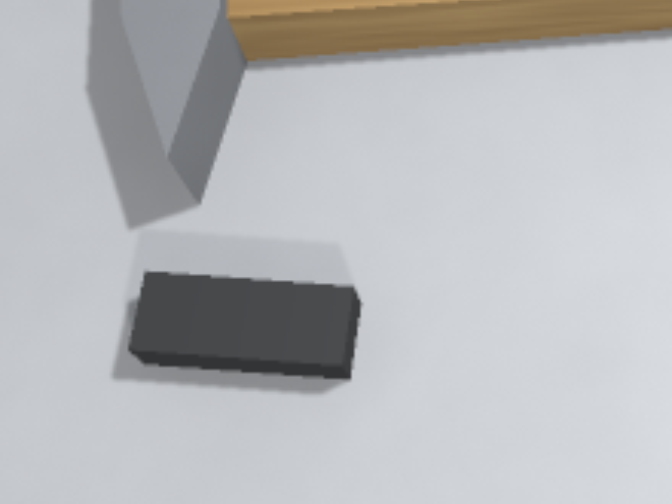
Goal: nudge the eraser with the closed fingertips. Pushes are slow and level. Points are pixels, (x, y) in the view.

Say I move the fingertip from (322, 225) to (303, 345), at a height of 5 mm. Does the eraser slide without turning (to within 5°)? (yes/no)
no

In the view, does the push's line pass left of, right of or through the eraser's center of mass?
Right of it

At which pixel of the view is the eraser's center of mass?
(248, 325)
